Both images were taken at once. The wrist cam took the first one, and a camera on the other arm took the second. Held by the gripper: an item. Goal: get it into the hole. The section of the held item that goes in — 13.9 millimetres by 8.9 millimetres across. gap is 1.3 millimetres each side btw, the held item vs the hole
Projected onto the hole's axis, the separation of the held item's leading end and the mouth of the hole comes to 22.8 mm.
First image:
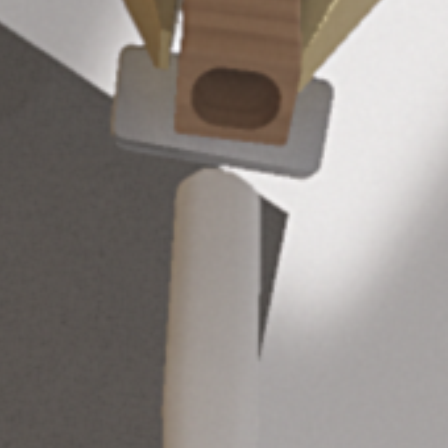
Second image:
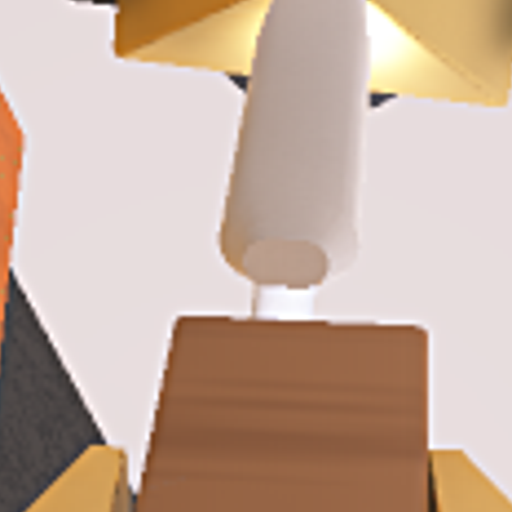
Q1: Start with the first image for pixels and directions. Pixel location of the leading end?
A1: (218, 183)

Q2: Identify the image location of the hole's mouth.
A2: (235, 99)

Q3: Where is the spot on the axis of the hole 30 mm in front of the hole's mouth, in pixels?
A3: (233, 213)

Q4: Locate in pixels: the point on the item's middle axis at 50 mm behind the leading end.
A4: (210, 416)

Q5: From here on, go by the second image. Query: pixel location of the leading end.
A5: (285, 264)

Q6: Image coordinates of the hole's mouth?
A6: (299, 402)

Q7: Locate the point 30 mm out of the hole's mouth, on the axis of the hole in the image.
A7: (316, 228)

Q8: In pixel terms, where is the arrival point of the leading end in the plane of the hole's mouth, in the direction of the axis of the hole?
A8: (268, 400)

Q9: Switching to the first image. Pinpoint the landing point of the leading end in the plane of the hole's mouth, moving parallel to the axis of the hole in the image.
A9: (221, 98)

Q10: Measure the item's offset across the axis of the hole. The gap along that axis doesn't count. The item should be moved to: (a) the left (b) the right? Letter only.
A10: b

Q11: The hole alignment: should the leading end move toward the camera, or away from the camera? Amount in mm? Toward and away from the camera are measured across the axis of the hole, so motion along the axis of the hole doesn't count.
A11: Away, 0.2 mm
